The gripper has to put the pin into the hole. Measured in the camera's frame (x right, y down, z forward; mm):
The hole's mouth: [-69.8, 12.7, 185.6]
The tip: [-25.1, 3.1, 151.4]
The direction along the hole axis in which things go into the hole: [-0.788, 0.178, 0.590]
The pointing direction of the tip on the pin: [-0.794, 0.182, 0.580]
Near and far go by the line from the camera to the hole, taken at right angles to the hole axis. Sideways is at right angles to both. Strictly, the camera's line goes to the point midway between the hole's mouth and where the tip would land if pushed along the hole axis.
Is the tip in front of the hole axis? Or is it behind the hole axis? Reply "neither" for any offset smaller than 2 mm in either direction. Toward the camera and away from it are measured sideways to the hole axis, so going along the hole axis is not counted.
neither
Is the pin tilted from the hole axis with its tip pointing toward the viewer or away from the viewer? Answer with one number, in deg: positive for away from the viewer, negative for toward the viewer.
-0.7
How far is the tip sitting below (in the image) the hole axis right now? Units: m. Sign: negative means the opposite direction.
0.0005
